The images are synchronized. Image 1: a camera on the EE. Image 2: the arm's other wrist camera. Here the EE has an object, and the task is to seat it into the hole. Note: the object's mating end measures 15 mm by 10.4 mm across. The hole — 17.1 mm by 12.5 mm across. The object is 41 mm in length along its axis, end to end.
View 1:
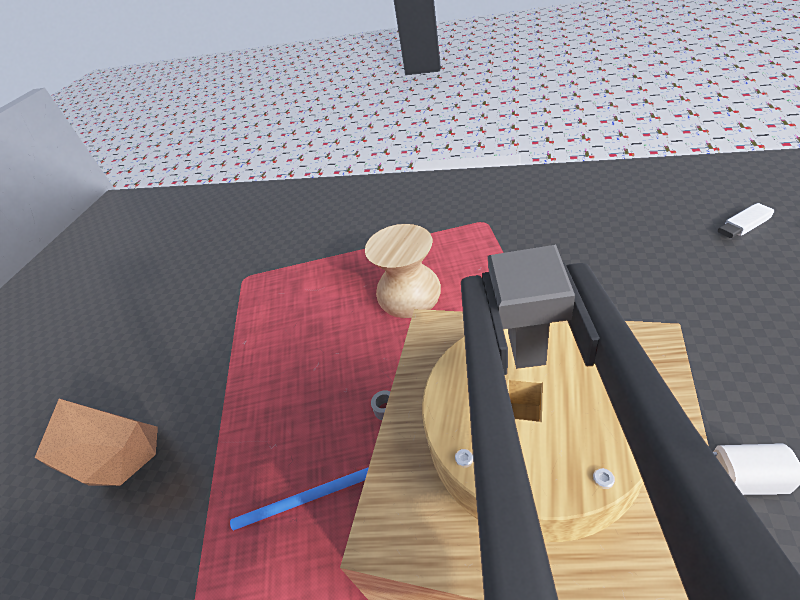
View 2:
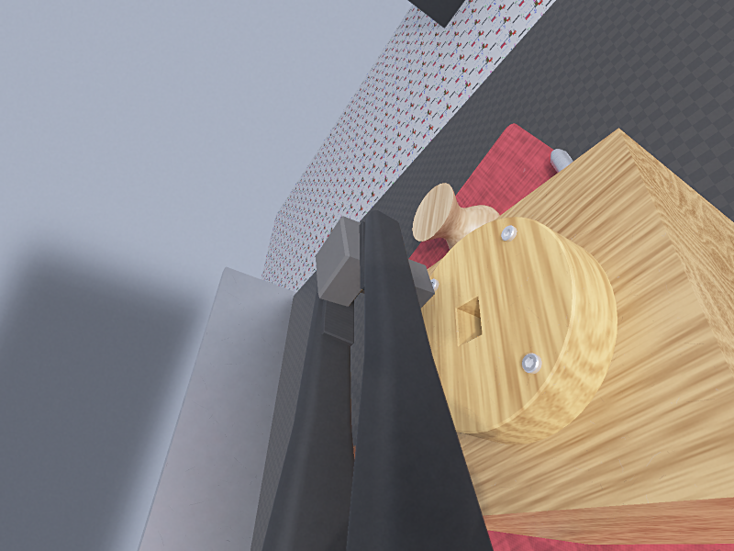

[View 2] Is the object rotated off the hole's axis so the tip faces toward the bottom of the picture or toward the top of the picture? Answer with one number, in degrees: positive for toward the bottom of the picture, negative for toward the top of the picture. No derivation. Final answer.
-4
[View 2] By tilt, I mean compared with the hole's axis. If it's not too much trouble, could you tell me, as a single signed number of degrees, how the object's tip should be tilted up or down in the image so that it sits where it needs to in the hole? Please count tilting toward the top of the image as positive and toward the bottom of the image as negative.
-4°
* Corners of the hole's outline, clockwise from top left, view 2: [455, 308], [477, 295], [481, 333], [458, 345]
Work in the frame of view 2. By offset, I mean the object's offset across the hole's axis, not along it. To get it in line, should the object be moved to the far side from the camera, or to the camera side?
To the camera side, 3.9 mm.
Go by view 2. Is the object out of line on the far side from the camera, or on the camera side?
On the far side from the camera, 3.9 mm.
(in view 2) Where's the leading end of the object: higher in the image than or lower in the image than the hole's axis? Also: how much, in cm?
Higher, 0.49 cm
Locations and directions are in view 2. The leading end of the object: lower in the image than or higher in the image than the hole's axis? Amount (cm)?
Higher, 0.49 cm
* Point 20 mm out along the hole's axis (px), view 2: [428, 304]
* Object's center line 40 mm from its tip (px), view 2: [332, 257]
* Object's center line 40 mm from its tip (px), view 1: [528, 275]
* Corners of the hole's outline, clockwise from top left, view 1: [509, 379], [541, 382], [540, 421], [505, 416]
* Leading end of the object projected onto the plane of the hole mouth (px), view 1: [525, 385]
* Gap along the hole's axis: 2.21 cm
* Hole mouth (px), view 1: [524, 399]
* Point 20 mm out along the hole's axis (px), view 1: [525, 368]
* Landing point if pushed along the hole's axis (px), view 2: [466, 306]
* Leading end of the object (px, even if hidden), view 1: [526, 350]
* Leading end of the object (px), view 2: [424, 288]
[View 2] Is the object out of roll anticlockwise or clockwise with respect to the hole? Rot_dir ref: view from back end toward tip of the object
Anticlockwise
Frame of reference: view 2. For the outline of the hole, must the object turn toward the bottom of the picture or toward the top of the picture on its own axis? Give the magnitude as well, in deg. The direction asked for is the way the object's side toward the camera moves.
Down, 14°
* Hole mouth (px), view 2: [467, 320]
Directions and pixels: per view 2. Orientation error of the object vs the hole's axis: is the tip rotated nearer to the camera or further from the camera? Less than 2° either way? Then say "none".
Further
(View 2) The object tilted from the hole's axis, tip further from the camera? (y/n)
Yes
